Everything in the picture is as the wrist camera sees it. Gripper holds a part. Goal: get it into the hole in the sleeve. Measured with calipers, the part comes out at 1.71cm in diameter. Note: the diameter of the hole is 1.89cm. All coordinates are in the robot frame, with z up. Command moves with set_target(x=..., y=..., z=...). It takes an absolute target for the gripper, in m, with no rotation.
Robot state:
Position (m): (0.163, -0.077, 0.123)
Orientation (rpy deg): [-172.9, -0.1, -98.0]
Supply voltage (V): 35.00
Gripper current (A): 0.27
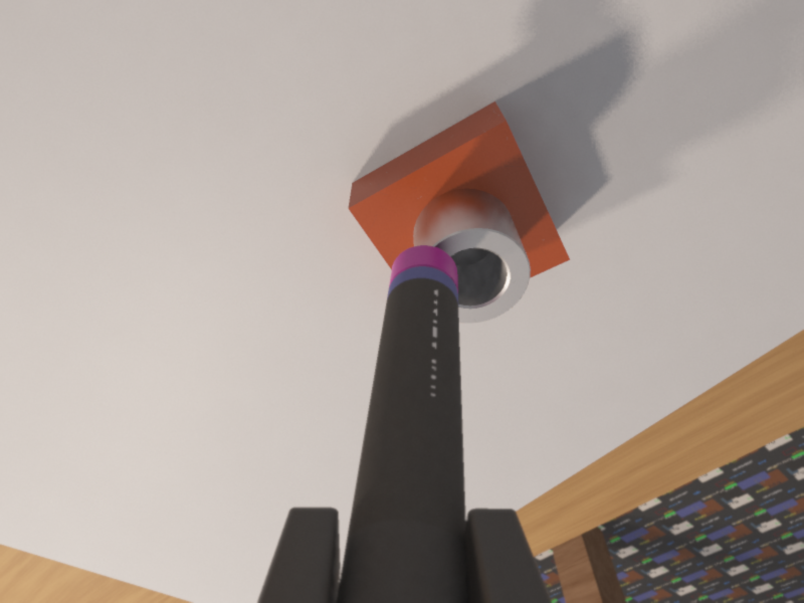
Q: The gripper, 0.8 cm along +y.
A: set_target(x=0.163, y=-0.069, z=0.123)
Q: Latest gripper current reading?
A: 0.27 A
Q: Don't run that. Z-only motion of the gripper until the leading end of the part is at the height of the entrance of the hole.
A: set_target(x=0.163, y=-0.077, z=0.118)
